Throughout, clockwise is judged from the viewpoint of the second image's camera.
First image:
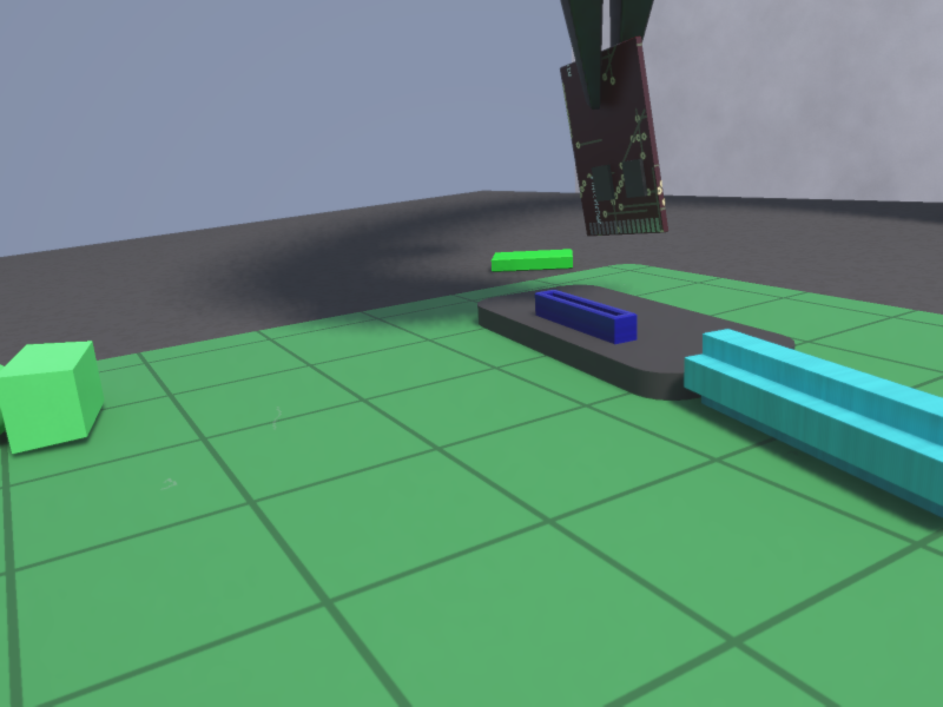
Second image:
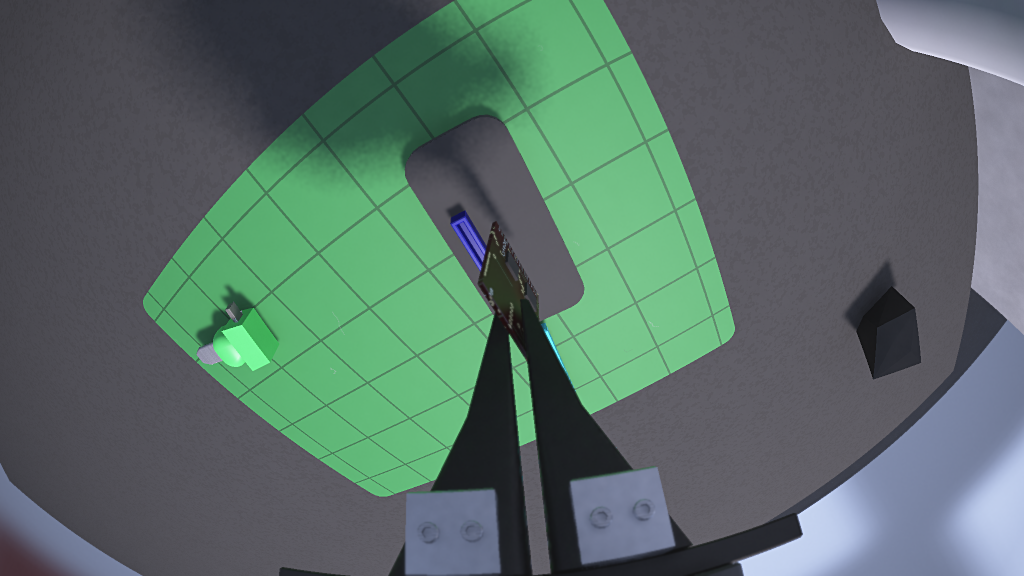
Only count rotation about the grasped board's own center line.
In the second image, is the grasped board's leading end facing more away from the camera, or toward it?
Away
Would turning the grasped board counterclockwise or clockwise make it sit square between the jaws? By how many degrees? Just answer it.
Clockwise, 23°
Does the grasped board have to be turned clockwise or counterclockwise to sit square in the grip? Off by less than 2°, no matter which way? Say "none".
Clockwise
